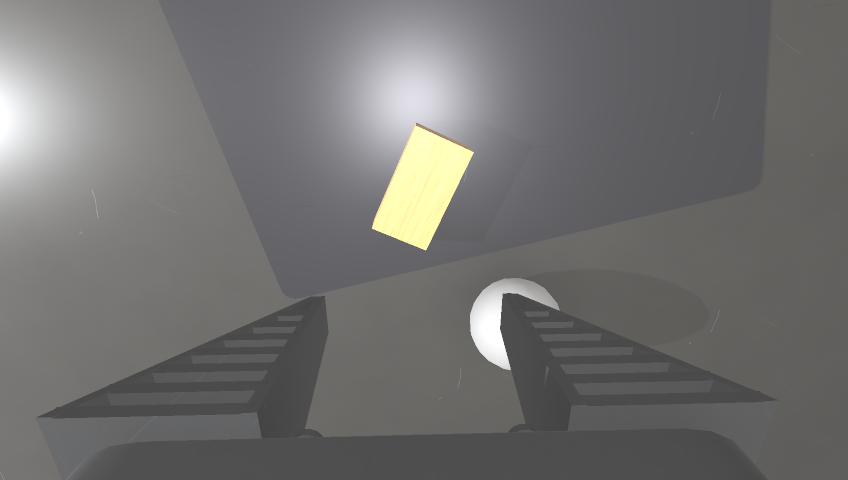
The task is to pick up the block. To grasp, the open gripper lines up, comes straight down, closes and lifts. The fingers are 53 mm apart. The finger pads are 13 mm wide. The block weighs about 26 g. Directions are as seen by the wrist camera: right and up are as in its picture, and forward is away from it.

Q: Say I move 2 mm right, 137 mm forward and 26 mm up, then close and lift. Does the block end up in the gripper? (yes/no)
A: no

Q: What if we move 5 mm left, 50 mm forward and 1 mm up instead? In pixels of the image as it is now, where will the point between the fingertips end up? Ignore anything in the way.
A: [406, 289]

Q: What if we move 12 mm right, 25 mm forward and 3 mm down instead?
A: [449, 309]

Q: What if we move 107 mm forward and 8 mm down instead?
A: [418, 293]

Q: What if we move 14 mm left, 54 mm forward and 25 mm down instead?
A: [385, 349]

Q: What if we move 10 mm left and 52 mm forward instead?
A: [393, 291]

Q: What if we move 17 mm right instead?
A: [469, 313]

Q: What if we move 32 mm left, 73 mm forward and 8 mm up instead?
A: [351, 269]

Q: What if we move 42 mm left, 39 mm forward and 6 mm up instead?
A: [311, 280]
